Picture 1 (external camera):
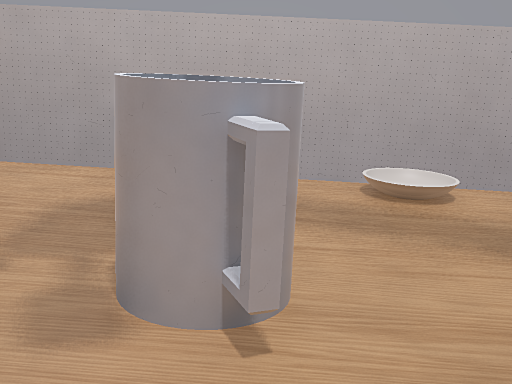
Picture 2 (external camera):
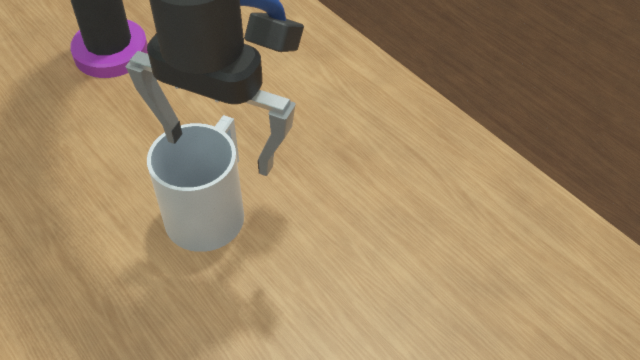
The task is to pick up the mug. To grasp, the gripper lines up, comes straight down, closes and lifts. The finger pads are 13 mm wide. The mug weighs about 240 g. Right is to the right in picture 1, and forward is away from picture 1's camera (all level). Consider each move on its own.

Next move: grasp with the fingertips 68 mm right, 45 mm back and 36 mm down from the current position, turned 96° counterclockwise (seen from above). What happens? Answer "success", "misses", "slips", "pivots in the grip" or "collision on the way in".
misses

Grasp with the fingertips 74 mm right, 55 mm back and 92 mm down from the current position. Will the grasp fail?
No

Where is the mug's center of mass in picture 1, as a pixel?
(211, 206)

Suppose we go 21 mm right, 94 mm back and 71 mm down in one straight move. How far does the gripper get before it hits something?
About 69 mm

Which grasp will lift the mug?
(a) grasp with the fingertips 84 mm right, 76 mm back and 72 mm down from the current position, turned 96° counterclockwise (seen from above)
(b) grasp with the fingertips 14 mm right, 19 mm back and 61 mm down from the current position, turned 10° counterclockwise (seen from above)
(b)

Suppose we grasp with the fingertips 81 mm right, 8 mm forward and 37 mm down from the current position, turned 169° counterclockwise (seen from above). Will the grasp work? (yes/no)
no

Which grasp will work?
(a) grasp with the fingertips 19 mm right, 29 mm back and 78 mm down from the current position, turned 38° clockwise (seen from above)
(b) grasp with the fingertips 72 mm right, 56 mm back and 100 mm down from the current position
(b)

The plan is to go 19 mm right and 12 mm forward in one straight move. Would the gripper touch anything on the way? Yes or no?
No
